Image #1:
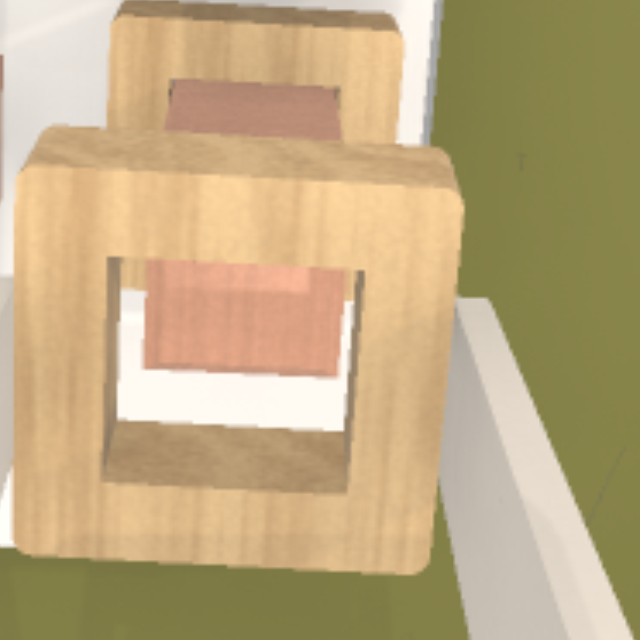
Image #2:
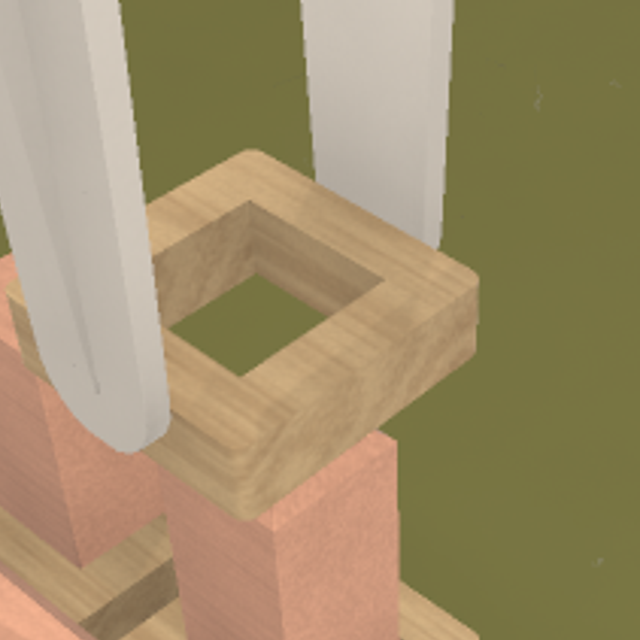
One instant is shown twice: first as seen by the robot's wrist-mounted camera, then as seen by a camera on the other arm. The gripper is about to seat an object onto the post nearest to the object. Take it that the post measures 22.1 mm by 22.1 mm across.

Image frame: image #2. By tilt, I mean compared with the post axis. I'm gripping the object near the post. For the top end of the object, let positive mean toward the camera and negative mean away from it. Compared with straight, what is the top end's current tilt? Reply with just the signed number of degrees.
1.6
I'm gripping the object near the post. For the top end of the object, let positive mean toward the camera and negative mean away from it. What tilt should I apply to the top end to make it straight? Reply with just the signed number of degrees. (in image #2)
-1.6
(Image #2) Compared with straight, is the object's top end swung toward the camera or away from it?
The top end is swung toward the camera.
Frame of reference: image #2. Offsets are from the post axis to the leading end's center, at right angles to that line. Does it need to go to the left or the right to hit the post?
right
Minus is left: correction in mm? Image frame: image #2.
2 mm
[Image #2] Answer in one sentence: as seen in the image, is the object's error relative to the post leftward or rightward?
Its error is leftward.
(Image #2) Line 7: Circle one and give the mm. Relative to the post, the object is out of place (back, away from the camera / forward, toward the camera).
Back, away from the camera, 1 mm
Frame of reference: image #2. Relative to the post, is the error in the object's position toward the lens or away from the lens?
Away from the lens
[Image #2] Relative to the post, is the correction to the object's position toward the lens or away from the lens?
Toward the lens
